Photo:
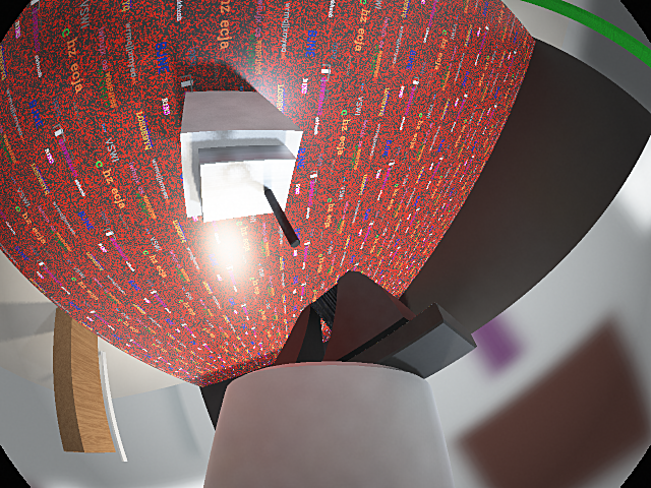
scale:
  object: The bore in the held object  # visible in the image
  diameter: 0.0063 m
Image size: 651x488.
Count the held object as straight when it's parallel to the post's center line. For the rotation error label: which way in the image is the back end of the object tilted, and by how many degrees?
Right, 9°

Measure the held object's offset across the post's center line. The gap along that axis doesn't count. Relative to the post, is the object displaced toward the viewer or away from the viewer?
Away from the viewer

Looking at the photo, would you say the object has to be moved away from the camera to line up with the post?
No

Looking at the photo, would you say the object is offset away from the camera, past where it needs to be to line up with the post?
Yes

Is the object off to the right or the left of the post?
It's off to the right.

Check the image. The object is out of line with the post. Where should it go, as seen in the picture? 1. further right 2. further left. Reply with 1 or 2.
2

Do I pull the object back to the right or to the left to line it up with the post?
left

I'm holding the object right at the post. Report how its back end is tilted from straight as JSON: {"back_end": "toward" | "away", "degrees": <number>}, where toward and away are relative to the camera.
{"back_end": "away", "degrees": 20}

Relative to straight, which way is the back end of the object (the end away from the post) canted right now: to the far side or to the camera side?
Far side
